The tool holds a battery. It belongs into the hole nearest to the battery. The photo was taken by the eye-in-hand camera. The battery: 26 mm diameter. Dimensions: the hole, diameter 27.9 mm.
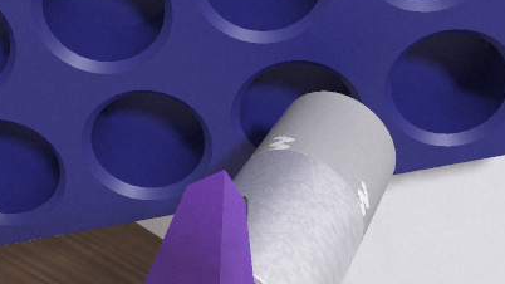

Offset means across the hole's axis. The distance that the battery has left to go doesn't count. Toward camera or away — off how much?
4.4 mm toward the camera.
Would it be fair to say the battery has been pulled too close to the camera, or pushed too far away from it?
pulled
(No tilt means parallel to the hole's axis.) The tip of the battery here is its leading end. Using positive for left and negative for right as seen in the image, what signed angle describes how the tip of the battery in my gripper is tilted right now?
-25°
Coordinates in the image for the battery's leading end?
(337, 144)
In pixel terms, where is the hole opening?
(297, 118)
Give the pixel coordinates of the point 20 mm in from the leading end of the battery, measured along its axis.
(301, 203)
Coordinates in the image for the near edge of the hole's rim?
(291, 68)
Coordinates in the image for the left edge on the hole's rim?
(239, 123)
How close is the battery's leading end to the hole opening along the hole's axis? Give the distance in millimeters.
16.7 mm
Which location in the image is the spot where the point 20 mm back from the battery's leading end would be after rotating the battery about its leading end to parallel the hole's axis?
(346, 210)
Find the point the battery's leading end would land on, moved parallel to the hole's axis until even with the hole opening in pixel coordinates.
(331, 99)
